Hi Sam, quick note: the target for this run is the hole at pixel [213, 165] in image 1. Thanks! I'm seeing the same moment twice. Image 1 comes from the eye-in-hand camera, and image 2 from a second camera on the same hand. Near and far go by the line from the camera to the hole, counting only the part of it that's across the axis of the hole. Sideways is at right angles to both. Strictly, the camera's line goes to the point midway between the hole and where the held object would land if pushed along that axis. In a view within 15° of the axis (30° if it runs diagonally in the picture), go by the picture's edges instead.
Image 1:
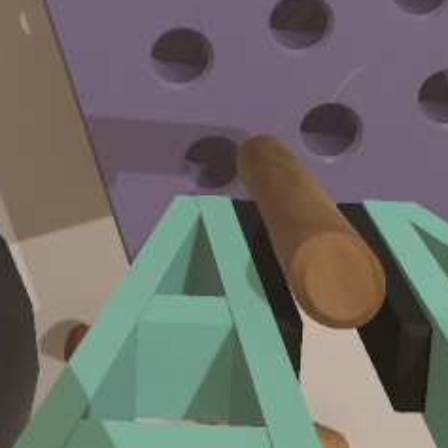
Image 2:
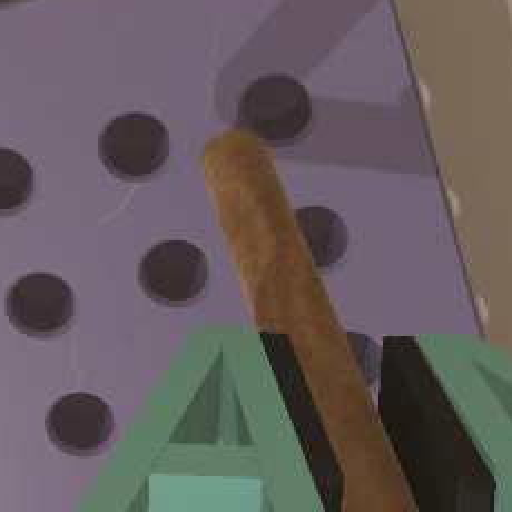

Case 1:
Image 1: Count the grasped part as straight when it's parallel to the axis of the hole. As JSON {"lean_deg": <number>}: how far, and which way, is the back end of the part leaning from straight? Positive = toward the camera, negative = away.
{"lean_deg": 22}
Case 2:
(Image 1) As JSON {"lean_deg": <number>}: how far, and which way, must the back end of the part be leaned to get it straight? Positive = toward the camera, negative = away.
{"lean_deg": -22}
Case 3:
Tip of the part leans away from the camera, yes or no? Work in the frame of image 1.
Yes
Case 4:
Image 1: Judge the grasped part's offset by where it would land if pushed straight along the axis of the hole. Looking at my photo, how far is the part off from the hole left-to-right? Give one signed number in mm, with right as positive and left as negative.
+5 mm
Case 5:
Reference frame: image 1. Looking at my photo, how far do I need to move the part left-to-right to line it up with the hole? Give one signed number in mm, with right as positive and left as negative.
-5 mm
